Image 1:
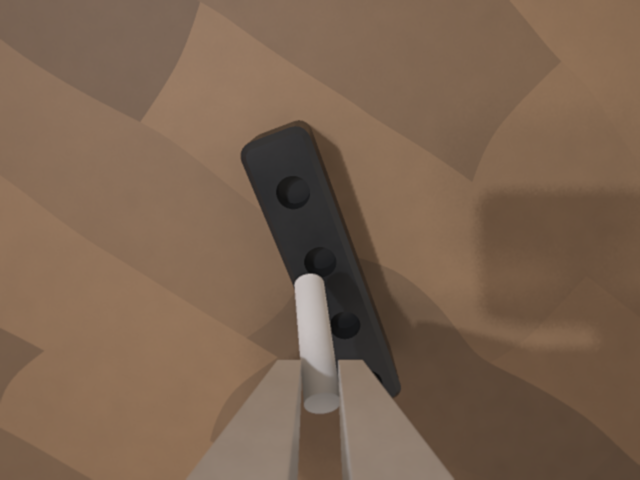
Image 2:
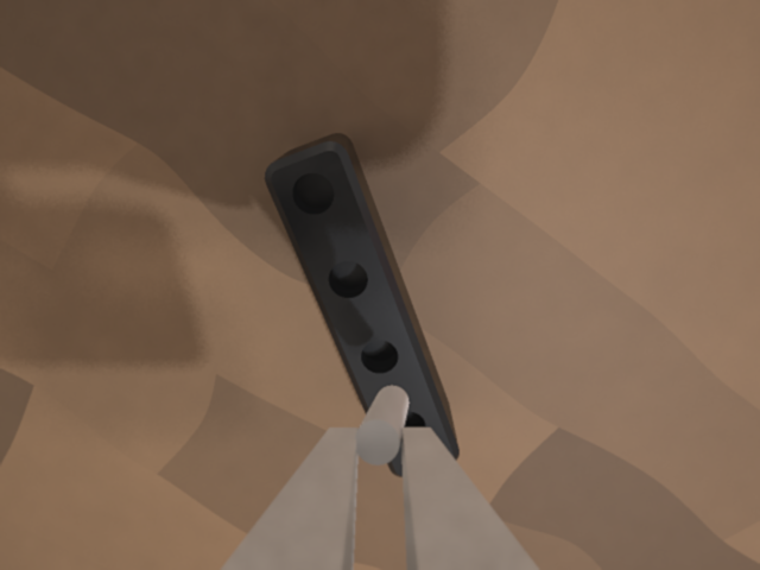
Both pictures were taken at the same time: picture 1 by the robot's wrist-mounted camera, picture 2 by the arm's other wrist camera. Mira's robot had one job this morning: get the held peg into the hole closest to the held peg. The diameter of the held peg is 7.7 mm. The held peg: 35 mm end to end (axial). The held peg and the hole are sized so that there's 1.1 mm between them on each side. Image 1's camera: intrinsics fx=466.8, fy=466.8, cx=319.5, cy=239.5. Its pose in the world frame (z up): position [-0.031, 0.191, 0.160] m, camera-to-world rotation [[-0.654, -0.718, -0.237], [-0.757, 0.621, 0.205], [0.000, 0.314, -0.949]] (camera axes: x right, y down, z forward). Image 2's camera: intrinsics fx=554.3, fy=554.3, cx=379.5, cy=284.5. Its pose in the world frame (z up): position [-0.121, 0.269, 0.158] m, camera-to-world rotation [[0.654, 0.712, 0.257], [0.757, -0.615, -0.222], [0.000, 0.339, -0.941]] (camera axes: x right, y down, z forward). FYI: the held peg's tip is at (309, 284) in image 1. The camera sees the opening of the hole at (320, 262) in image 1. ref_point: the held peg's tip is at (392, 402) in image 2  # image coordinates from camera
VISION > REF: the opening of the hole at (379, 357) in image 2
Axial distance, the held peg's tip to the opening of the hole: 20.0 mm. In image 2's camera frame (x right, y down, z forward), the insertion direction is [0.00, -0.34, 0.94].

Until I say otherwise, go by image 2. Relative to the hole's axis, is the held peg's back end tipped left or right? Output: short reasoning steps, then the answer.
Tip at (392, 402)
30 mm back along its center line: (379, 435)
If it were straight, that would be at (395, 491)
The difference has a component of 15.0 px left
At about 5.57 px/mm, that's 15.0 / 5.57 = 2.7 mm
Its back end leans asin(2.7 / 30) = 5° that way, so its tip points right
Answer: Left

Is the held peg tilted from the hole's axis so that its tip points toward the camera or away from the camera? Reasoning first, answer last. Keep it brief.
If it were straight, the held peg would be seen about 32° from end-on
It's seen about 12° from end-on
Its back end leans 32 - 12 = 20° toward the camera, so its tip points away from the camera
Answer: Away

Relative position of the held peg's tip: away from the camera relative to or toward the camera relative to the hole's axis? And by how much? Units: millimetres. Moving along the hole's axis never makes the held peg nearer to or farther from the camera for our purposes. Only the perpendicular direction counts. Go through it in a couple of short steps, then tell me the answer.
Image 2: tip at (392, 402), hole at (379, 357)
Image 1: tip at (309, 284), hole at (320, 262)
Let g be the gap along the axis, d the offset away from image 2's camera, and s the offset to the right in image 2
s ≈ 2.9 mm
In image 2 it looks 10.4 mm out along the axis: 0.46 g + 0.89 d - 0.02 s = 10.4
In image 1 it looks 5.9 mm out along the axis: 0.36 g - 0.93 d + 0.02 s = 5.9
Solving: g = 19.9 mm, d = 1.4 mm
Answer: 1.4 mm away
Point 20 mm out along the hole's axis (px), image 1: (320, 289)
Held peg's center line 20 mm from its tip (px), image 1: (316, 345)
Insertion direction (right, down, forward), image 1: [0.00, -0.31, 0.95]
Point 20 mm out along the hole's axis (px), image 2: (379, 396)
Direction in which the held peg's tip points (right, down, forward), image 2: [0.10, 0.02, 1.00]
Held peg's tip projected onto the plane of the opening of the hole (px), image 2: (390, 361)
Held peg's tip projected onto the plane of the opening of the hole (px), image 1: (310, 258)
